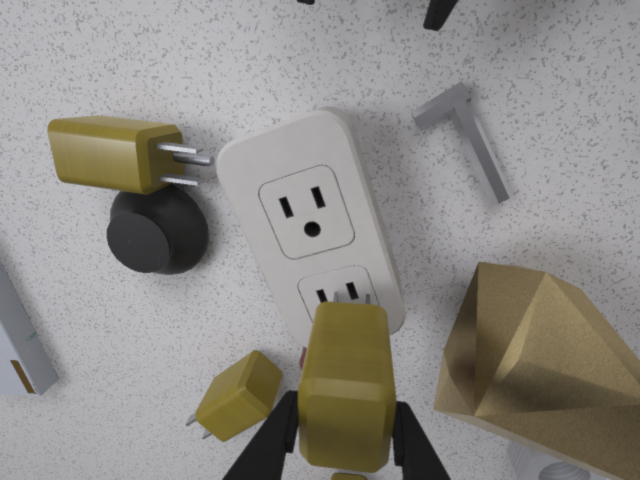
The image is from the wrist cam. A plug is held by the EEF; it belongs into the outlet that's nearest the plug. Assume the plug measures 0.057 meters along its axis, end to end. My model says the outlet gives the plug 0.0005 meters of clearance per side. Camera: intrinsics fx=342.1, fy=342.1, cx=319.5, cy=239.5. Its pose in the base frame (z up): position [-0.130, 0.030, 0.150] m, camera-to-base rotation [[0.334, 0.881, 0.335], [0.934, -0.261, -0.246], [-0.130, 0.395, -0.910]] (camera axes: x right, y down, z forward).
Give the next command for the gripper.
Twist the plug 20 deg counterclockwise, as seen from its back end. Shift the plug 4 mm left and 1 mm closer to the camera. Then guide it straight in.
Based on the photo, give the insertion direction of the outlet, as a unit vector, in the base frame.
[0.00, 0.00, -1.00]
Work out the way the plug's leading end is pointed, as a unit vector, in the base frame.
[0.01, -0.02, -1.00]
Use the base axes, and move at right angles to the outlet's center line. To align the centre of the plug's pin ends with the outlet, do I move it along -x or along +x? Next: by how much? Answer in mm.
-x, 3 mm
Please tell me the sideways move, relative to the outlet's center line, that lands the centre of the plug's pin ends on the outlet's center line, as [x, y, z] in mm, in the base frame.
[-3.0, -3.3, 0.0]
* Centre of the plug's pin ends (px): x=351, y=309
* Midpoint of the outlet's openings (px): x=341, y=304
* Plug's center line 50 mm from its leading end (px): x=345, y=412
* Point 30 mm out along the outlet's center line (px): x=334, y=356
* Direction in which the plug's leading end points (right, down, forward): [0.11, -0.39, 0.92]
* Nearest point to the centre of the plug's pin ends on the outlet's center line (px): x=341, y=305
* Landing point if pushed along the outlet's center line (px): x=351, y=309
